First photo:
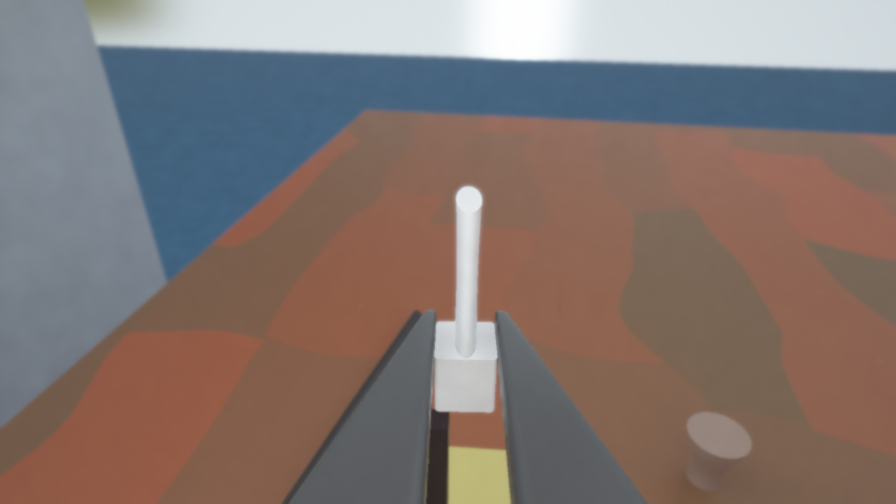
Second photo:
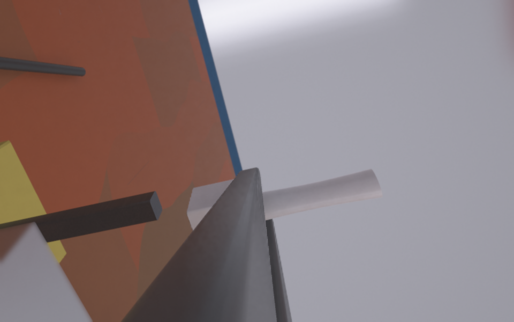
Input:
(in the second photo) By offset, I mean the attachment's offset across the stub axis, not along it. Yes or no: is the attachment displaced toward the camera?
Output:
No

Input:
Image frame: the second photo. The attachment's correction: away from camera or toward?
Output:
Toward the camera.

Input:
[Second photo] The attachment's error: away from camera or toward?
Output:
Away from the camera.

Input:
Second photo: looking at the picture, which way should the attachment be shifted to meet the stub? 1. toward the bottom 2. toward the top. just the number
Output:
2
